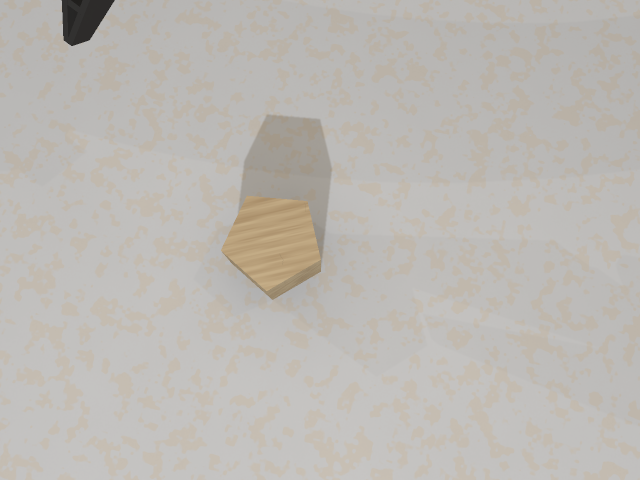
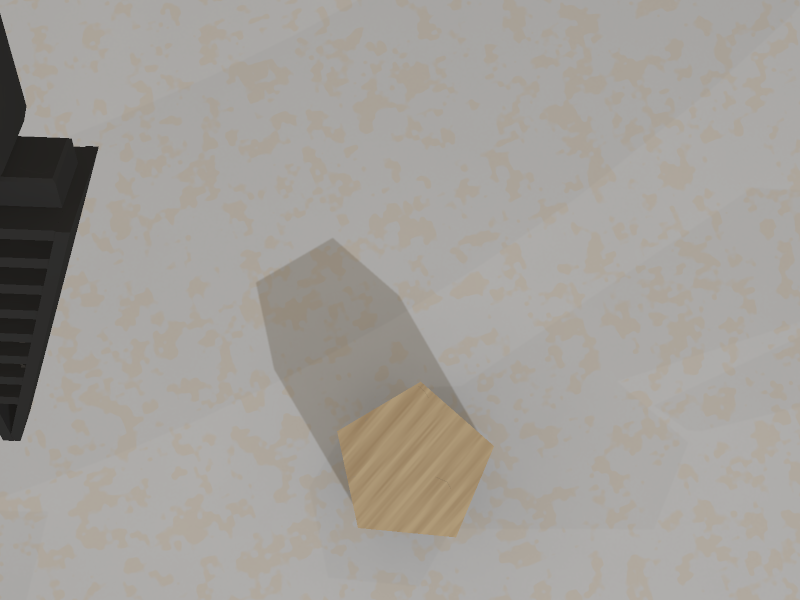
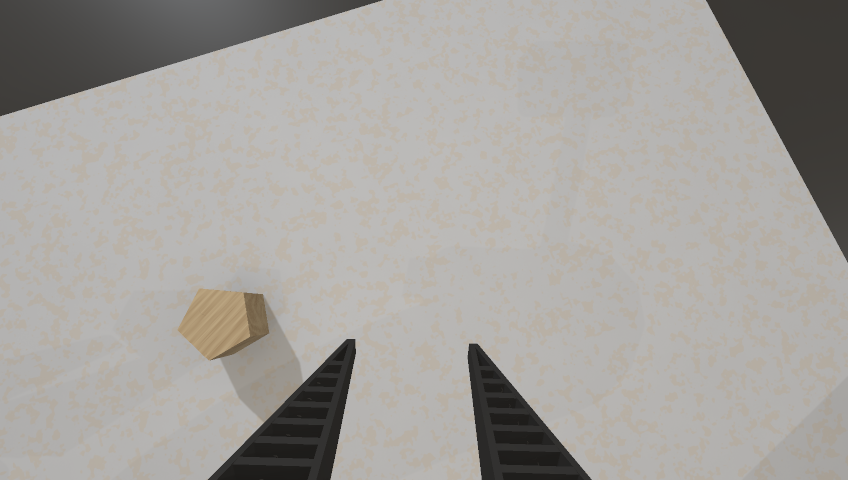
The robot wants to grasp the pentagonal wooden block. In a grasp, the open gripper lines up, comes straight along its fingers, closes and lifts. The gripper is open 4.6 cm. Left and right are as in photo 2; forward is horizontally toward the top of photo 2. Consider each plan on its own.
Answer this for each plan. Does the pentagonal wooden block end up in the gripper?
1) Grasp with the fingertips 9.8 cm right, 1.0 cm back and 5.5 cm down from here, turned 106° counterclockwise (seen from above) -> Yes.
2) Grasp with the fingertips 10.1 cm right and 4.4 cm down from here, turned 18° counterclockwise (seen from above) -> No.
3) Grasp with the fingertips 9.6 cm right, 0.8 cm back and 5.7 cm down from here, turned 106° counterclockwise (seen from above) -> Yes.
